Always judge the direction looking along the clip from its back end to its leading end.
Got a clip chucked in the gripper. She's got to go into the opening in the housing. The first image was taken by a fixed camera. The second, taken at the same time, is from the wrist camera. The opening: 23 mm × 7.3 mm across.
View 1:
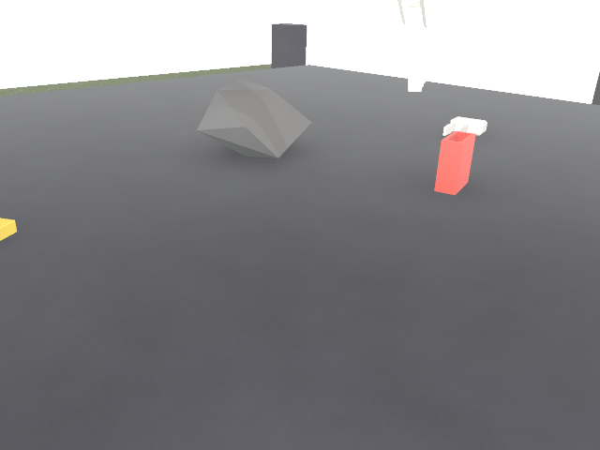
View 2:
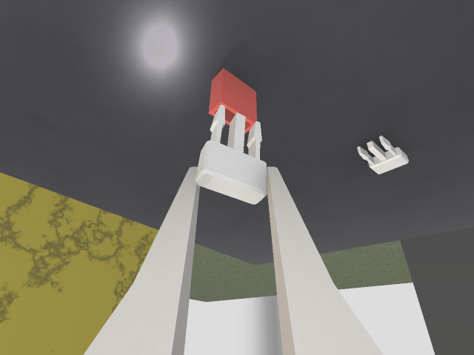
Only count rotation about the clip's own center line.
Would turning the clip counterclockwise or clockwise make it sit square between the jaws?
counterclockwise

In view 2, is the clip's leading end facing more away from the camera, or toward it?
away
